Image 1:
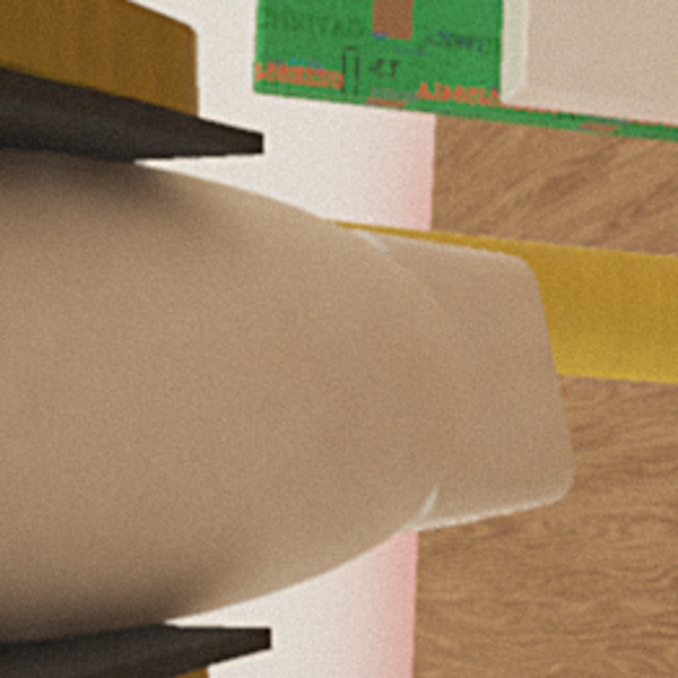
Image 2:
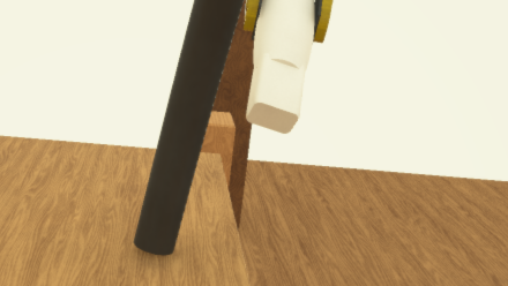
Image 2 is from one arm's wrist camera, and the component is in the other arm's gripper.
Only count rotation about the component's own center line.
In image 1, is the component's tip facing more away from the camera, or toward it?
Away
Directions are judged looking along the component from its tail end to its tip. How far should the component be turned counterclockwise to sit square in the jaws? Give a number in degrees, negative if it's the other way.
-12
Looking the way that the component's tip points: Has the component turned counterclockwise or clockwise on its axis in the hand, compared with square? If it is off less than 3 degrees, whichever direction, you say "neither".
Counterclockwise
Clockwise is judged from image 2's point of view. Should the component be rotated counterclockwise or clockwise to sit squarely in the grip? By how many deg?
12 degrees counterclockwise
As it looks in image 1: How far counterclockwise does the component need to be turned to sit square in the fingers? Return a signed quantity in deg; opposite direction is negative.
-12
